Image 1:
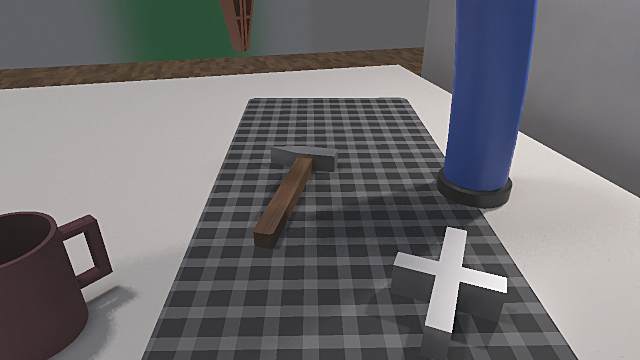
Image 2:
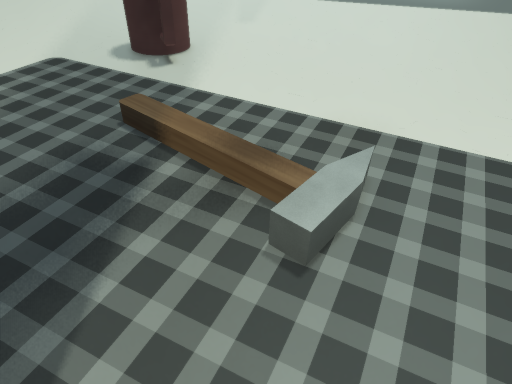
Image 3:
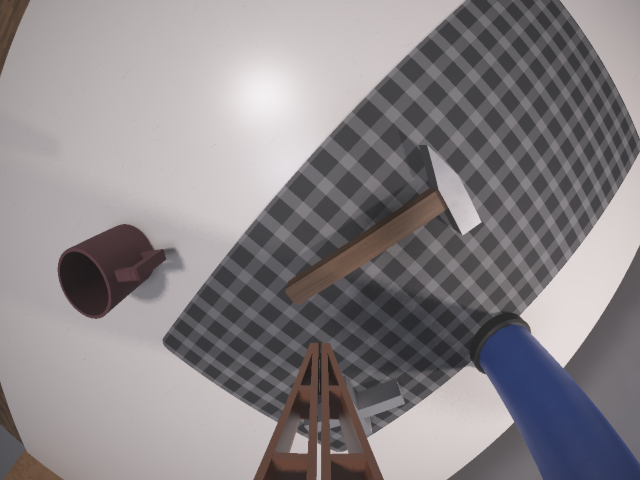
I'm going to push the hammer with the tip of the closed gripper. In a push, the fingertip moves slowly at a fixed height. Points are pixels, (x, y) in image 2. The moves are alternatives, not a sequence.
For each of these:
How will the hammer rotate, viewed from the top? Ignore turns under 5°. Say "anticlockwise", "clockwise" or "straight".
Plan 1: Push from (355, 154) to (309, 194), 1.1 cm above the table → straight
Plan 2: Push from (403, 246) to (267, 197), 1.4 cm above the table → clockwise
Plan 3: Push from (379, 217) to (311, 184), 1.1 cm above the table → anticlockwise
